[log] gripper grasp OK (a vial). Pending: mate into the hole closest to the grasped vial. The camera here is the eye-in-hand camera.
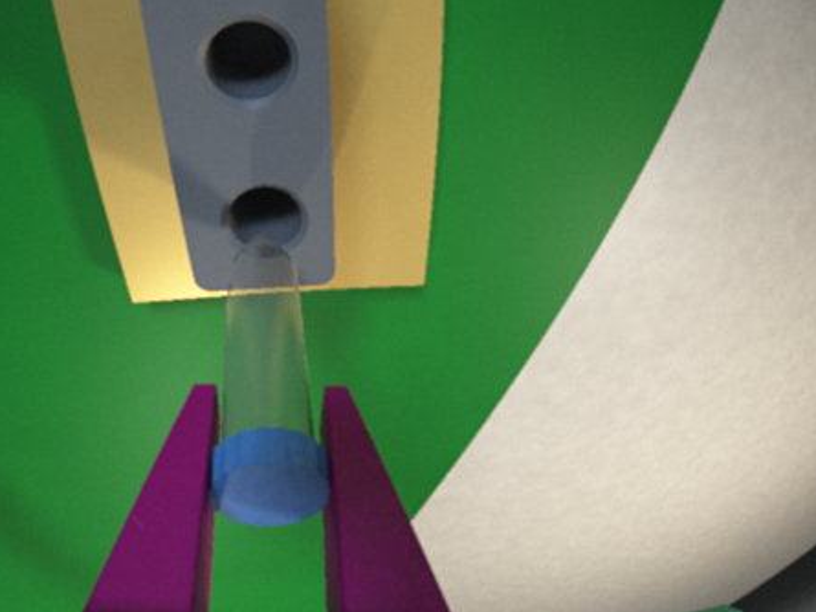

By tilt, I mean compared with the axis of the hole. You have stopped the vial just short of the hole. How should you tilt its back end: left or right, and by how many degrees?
Left, 2°
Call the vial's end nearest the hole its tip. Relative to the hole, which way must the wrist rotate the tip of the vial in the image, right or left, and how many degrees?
Right, 2 degrees
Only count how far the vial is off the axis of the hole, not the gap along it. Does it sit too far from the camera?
Yes.
